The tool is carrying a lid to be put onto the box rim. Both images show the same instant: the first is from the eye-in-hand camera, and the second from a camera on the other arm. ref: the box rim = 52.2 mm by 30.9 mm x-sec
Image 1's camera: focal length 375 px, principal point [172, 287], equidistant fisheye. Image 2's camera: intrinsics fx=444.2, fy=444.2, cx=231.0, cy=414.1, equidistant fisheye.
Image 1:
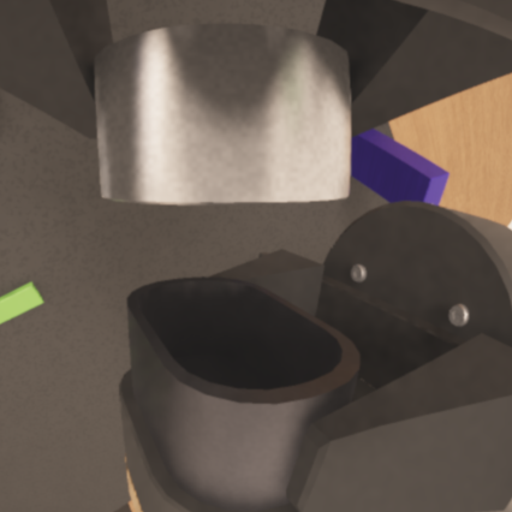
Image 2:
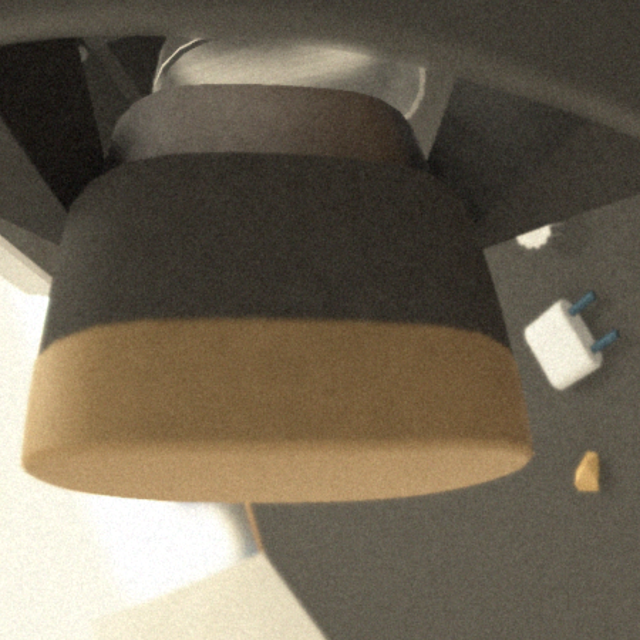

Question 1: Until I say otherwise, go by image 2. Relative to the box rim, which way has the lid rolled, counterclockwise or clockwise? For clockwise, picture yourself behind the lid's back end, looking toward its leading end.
clockwise
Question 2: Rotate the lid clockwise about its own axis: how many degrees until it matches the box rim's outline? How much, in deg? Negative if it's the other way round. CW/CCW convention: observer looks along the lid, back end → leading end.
-20
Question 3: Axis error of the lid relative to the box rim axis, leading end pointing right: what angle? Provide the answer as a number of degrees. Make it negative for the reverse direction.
2
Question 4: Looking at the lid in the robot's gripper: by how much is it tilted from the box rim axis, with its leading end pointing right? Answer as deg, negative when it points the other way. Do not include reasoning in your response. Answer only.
2
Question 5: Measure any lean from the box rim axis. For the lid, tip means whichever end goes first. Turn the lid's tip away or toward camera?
away
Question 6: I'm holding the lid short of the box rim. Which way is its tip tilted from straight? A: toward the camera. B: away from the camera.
A
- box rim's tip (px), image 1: [227, 318]
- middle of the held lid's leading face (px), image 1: [218, 182]
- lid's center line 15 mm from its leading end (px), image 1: [215, 98]
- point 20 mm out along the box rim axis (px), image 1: [230, 204]
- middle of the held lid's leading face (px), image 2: [291, 91]
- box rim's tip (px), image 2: [266, 159]
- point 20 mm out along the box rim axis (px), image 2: [261, 100]
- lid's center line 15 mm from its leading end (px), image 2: [283, 62]
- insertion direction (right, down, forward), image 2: [0.00, 0.95, -0.30]
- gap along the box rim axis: 23.3 mm
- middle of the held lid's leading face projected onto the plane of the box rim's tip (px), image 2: [303, 158]
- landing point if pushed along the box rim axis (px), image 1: [215, 305]
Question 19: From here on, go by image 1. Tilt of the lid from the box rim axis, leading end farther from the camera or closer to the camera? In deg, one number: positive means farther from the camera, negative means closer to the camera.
3
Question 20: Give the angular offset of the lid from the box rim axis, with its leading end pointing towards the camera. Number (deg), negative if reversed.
-3
